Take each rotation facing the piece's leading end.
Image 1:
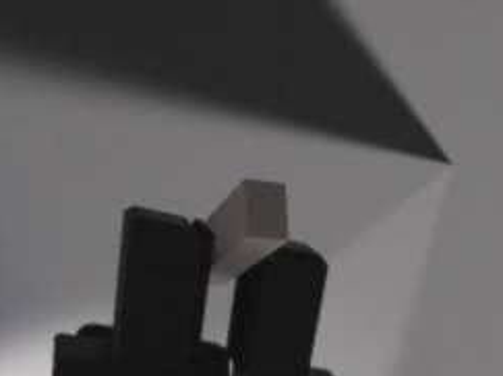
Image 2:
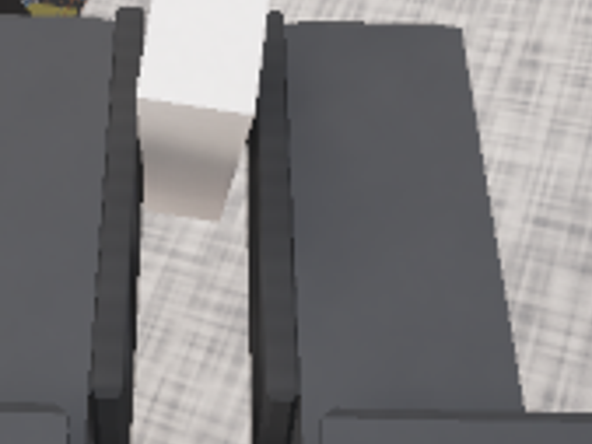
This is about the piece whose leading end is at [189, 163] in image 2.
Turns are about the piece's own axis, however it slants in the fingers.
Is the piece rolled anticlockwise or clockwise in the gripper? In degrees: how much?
7° anticlockwise
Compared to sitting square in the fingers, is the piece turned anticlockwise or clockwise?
anticlockwise
